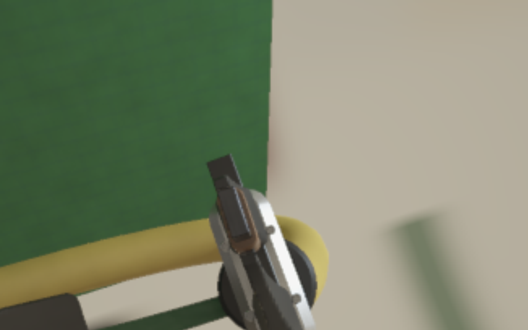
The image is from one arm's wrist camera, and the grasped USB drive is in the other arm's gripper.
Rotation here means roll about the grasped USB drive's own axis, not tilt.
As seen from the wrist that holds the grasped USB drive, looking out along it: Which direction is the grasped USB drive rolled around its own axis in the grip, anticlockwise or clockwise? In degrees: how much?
2° anticlockwise

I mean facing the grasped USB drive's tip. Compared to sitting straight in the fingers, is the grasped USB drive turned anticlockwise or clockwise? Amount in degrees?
2° clockwise

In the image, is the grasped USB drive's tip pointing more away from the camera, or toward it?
toward
